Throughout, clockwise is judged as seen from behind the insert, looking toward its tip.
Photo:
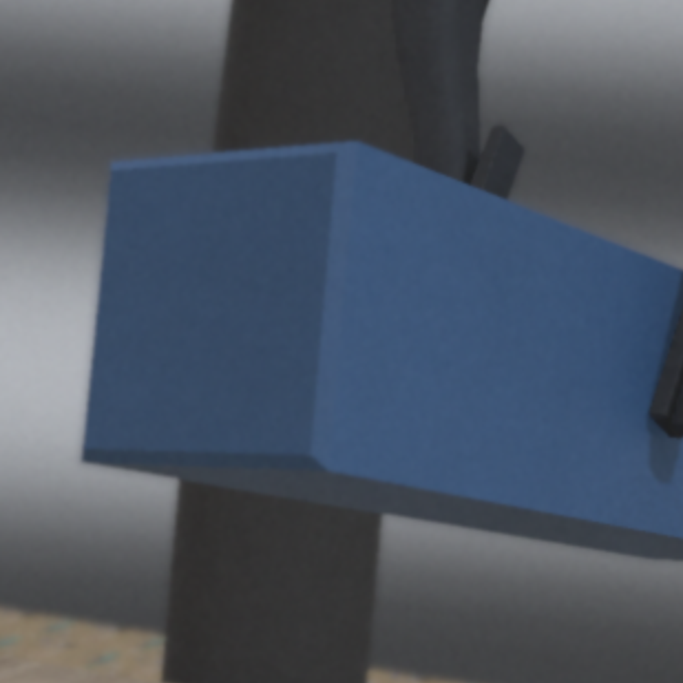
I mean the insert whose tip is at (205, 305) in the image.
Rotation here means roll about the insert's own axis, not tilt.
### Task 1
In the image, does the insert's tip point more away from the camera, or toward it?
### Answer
Toward
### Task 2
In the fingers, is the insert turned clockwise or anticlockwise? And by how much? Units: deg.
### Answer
Clockwise, 6°
